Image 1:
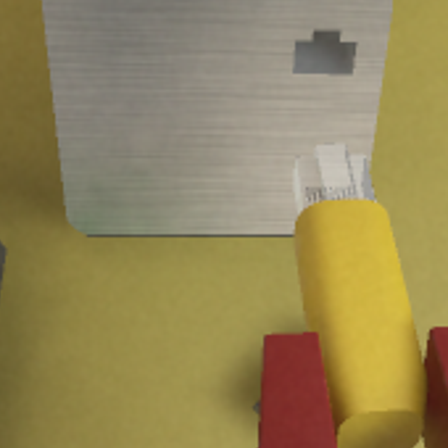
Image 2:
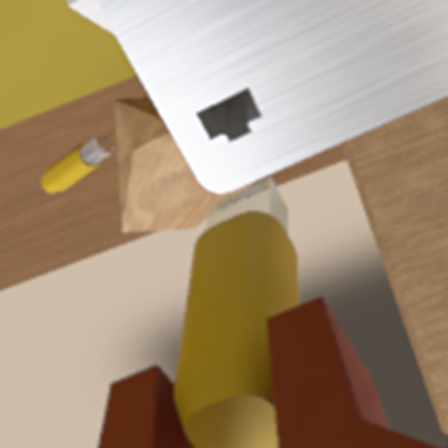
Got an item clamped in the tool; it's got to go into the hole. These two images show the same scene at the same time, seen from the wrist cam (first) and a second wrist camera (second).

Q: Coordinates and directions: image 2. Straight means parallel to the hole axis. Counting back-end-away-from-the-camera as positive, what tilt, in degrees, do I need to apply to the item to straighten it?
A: 4 degrees
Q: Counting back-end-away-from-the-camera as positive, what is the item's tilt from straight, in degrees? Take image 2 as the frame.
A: -4 degrees
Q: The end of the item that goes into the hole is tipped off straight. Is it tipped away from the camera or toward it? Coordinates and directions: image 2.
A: away
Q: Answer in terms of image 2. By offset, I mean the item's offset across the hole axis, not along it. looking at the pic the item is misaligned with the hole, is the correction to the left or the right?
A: to the left
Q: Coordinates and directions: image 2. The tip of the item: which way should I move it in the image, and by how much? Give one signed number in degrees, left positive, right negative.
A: 3°
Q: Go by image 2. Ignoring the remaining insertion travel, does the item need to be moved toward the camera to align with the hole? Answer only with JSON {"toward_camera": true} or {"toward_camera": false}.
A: {"toward_camera": false}
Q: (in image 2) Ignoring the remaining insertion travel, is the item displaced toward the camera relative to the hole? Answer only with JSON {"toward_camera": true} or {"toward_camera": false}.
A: {"toward_camera": true}
